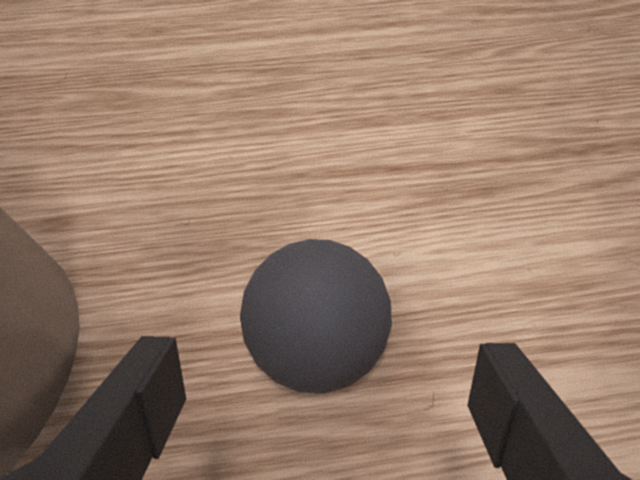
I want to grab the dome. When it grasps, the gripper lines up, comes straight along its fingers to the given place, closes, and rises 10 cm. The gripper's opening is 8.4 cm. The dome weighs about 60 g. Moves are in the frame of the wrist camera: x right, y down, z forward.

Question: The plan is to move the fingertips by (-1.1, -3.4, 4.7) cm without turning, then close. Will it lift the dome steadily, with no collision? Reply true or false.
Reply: false
